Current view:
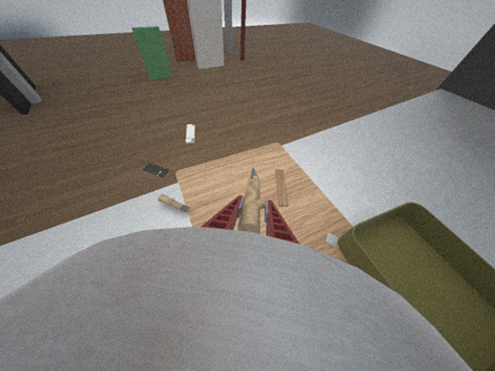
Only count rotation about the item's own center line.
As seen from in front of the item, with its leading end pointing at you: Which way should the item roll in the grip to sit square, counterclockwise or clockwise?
counterclockwise

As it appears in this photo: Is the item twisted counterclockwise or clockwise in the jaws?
counterclockwise

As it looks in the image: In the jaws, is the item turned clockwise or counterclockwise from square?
counterclockwise

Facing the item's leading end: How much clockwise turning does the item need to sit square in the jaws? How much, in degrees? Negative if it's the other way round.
-27
